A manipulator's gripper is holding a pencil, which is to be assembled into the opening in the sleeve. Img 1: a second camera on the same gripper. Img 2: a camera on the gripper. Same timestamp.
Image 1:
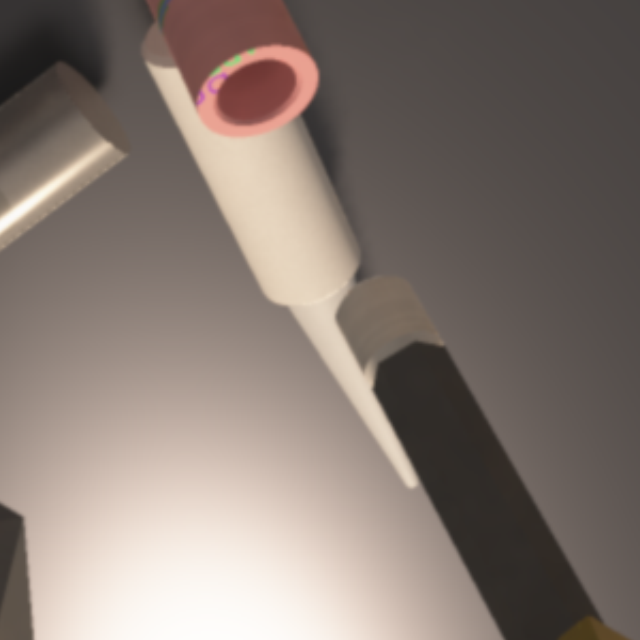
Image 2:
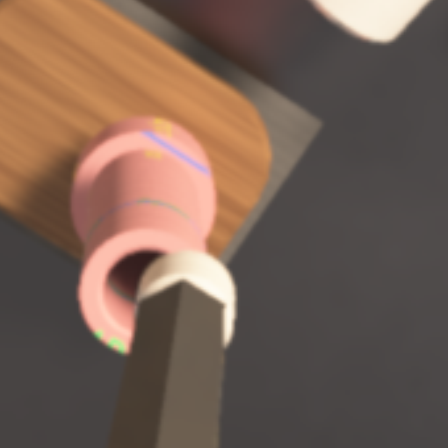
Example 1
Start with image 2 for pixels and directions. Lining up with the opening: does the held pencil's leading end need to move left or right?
Left

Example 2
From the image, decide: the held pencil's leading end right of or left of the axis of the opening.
Right

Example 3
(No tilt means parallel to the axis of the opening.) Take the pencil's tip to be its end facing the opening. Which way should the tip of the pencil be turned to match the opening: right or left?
Left

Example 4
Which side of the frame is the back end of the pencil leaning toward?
Left

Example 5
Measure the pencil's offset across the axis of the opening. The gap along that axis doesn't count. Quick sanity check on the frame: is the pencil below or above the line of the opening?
Above

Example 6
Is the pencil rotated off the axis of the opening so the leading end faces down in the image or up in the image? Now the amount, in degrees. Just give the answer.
Up, 1 deg

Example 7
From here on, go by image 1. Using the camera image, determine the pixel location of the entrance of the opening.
(258, 93)

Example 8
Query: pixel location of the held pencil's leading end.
(369, 297)

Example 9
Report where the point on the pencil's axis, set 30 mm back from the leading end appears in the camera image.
(506, 545)

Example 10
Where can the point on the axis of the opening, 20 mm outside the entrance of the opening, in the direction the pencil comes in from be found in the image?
(329, 242)

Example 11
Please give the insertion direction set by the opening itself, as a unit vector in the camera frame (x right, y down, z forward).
[-0.40, -0.77, 0.50]

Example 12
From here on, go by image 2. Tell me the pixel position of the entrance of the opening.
(145, 293)

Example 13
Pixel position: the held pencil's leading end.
(186, 293)

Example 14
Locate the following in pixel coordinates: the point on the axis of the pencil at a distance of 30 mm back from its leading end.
(169, 412)

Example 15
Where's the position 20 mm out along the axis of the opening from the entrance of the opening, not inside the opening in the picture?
(147, 353)

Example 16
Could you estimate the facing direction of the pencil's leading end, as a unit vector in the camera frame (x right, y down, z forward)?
[0.10, -0.36, 0.93]

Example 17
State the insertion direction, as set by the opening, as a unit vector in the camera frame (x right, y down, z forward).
[0.03, -0.34, 0.94]

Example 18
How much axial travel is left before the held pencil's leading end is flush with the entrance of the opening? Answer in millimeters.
23.1 mm

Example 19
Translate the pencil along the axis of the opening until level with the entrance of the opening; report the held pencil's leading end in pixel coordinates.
(180, 229)

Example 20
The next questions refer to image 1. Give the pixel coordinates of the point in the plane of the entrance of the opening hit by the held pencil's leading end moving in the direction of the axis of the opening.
(287, 127)

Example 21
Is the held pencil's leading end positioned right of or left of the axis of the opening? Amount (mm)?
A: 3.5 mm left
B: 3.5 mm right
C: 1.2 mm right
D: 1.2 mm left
C

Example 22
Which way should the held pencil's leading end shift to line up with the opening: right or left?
Left
